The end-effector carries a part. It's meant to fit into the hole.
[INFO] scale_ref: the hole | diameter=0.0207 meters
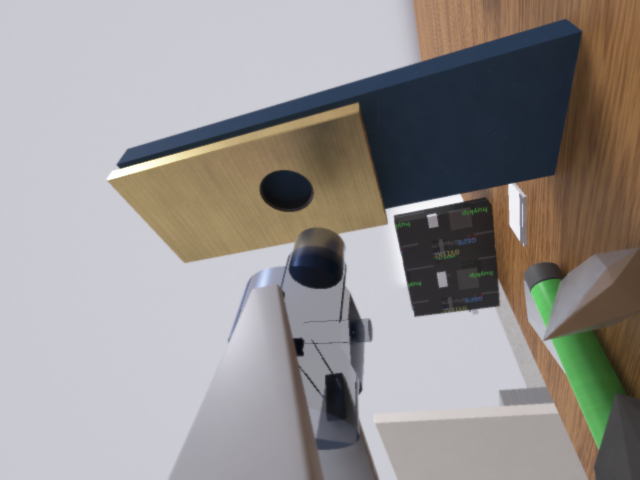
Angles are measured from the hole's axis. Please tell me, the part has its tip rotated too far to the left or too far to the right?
Too far to the right.

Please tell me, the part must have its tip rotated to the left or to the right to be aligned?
To the left.

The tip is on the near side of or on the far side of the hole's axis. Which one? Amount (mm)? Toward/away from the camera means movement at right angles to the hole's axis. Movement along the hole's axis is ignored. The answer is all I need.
far side, 5 mm

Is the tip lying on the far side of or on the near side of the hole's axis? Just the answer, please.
far side

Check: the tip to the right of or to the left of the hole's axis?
right

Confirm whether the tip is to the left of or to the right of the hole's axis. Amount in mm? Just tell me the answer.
right, 16 mm

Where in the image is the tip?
(320, 244)

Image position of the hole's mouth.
(286, 192)

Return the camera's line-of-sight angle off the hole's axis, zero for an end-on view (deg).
41 degrees

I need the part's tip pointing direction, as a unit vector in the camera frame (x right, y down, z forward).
[0.13, -0.72, 0.68]

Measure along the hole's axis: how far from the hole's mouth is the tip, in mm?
23 mm

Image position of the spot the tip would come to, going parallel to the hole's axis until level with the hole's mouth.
(322, 204)

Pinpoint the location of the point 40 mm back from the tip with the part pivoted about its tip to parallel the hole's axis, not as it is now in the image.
(315, 341)
